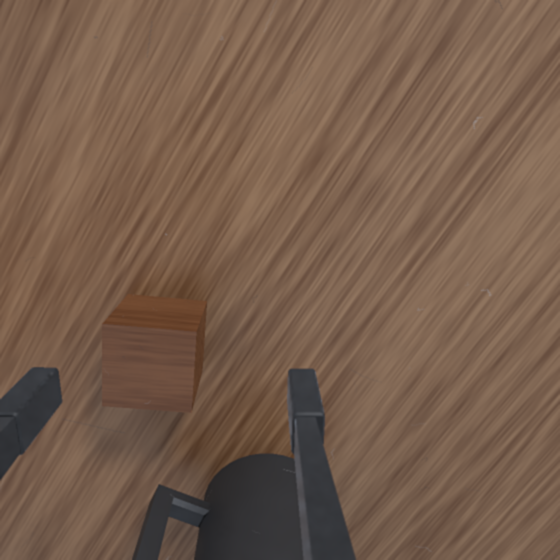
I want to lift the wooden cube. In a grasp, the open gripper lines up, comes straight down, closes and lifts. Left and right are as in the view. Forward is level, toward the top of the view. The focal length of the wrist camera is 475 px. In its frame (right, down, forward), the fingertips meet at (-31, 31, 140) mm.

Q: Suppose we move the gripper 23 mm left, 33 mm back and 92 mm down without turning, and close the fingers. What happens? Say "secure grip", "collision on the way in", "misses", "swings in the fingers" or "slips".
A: secure grip

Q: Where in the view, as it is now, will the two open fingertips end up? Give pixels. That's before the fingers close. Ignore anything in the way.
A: (98, 353) and (231, 354)

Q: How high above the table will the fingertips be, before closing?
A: 3 mm

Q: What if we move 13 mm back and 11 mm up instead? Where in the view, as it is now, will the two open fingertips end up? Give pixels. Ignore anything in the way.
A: (50, 448) and (289, 447)

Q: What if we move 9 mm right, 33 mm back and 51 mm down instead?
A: (143, 394) and (302, 395)

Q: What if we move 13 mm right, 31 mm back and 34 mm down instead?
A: (143, 412) and (316, 412)

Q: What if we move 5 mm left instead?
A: (43, 385) and (270, 386)

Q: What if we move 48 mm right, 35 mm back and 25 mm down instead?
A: (234, 433) and (413, 433)

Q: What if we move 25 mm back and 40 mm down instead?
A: (111, 390) and (282, 391)
